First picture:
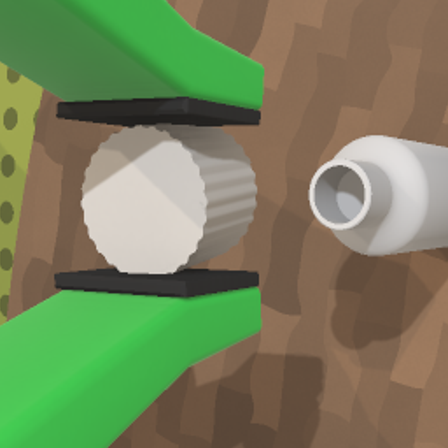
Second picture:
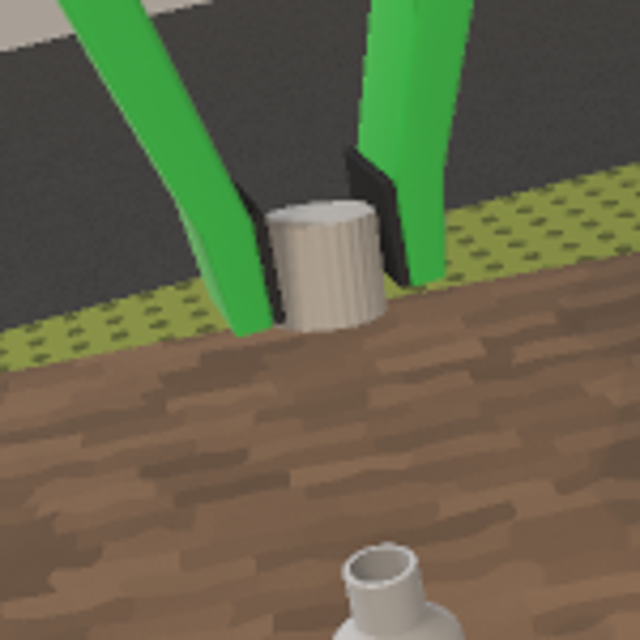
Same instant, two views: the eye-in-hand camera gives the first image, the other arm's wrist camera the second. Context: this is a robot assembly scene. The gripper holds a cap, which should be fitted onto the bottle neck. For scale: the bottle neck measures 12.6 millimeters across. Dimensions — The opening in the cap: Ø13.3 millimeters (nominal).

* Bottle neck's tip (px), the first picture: [339, 194]
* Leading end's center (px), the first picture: [197, 190]
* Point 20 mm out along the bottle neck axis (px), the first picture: [286, 193]
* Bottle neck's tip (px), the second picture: [379, 564]
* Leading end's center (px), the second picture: [328, 314]
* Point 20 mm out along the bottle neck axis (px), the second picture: [358, 461]
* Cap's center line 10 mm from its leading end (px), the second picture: [321, 251]
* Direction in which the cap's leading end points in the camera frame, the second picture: [0.07, 0.96, 0.27]
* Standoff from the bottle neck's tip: 46 mm
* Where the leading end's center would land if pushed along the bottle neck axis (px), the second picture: [379, 564]
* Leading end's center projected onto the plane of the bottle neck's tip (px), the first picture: [339, 194]
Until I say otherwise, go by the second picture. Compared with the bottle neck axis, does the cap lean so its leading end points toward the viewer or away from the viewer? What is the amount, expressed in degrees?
8.8° toward
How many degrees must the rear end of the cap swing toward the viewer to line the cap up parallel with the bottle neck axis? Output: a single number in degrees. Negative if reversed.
8.8
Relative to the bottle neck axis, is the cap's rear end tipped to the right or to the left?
Right
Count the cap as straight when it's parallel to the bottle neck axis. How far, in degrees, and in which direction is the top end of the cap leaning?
3.9° to the right
